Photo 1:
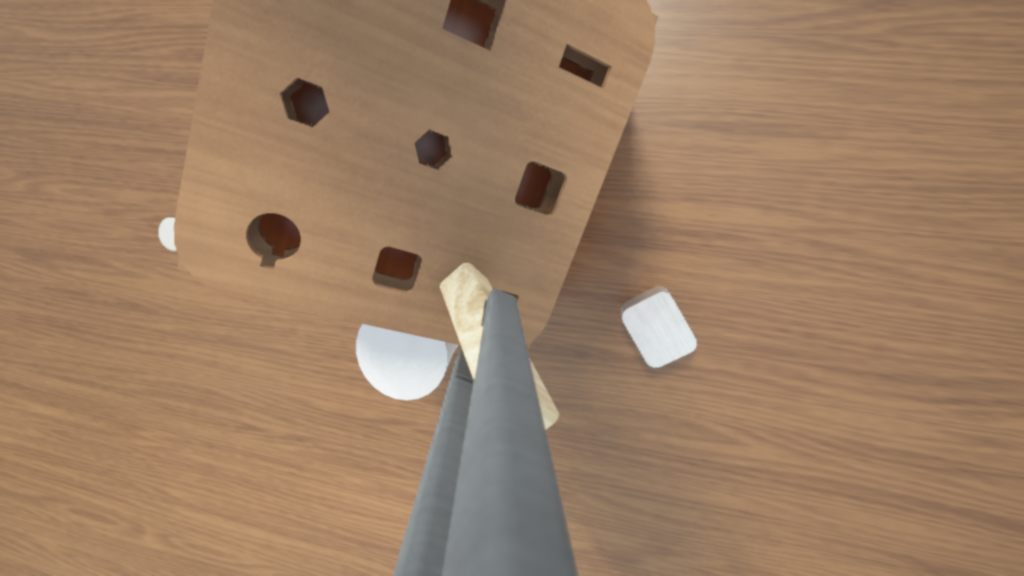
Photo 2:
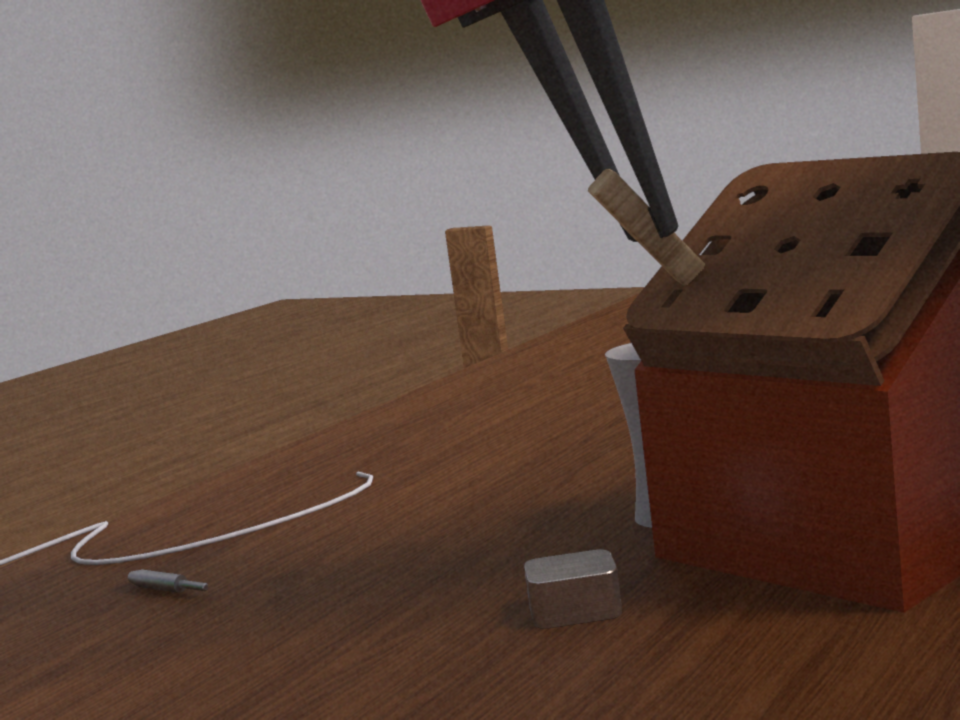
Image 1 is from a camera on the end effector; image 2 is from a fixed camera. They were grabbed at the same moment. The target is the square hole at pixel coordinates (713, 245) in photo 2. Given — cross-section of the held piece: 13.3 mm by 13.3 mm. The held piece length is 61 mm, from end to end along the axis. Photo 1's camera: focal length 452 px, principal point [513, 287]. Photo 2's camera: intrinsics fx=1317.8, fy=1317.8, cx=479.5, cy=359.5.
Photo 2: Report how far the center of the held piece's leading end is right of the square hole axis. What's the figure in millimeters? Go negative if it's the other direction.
-14.5
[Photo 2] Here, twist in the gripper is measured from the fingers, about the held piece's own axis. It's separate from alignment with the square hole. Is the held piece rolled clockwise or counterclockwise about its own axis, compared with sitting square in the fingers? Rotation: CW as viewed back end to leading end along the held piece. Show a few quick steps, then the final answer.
Across its leading end, its midline runs from [681, 282] to [700, 263]
Square in the fingers, that would run from [684, 283] to [697, 262]
So it's rolled about 25° clockwise
=> Clockwise
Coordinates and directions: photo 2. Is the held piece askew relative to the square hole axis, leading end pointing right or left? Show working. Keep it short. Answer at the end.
Leading end at [691, 273]
50 mm back along its center line: [618, 198]
If it were straight, that would be at [644, 182]
The difference has a component of 30.7 px left
At about 2.36 px/mm, that's 30.7 / 2.36 = 13.0 mm
Its back end leans asin(13.0 / 50) = 15° that way, so its leading end points right
=> Right
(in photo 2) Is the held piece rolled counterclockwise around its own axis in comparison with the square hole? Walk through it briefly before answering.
Across its leading end, its midline runs from [681, 282] to [700, 263]
Matched to the square hole, that would run from [685, 283] to [696, 262]
So it's rolled about 28° clockwise
=> No
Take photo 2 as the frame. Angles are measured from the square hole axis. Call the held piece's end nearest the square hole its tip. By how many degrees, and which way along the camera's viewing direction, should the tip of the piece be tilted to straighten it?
2° away from the camera
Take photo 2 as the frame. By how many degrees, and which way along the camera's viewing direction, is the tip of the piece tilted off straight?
2° toward the camera
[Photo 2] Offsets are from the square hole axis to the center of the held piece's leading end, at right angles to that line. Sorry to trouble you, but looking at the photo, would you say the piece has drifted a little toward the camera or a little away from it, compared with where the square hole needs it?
toward
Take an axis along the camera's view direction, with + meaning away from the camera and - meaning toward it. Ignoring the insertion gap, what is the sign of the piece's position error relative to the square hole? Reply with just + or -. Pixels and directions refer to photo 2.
-
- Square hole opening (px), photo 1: [397, 270]
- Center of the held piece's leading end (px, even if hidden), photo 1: [464, 283]
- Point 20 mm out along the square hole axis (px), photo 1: [399, 290]
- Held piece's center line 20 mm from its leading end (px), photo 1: [479, 318]
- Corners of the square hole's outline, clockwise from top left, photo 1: [381, 244], [424, 256], [412, 294], [370, 284]
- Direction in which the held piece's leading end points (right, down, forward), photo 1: [-0.32, -0.54, 0.78]
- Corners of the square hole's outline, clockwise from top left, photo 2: [709, 235], [733, 235], [718, 255], [694, 255]
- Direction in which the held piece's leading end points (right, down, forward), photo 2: [0.69, 0.61, 0.38]
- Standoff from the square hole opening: 2.0 mm
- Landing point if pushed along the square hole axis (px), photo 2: [692, 276]
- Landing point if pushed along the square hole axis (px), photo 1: [463, 281]
